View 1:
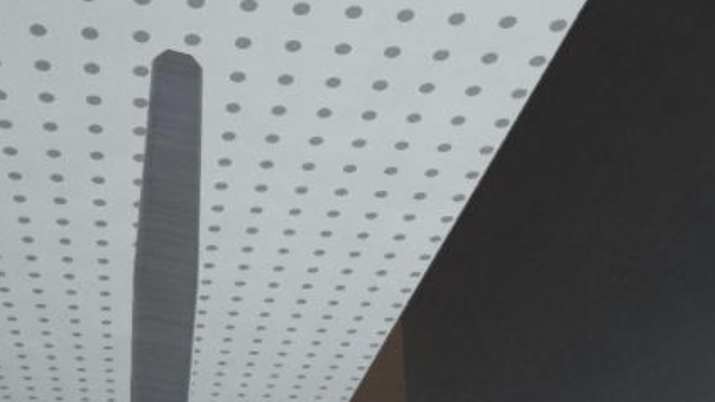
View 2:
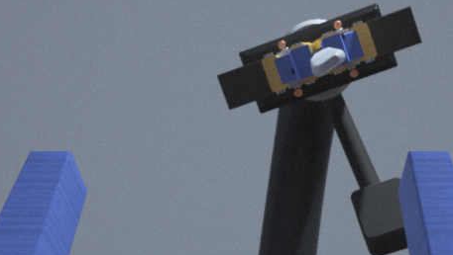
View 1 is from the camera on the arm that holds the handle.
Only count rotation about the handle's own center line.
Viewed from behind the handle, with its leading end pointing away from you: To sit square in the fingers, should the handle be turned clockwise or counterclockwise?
counterclockwise
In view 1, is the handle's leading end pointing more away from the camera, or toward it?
away
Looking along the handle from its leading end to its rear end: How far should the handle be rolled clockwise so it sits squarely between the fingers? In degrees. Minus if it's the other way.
16
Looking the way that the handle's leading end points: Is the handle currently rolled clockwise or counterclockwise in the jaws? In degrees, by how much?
16° clockwise
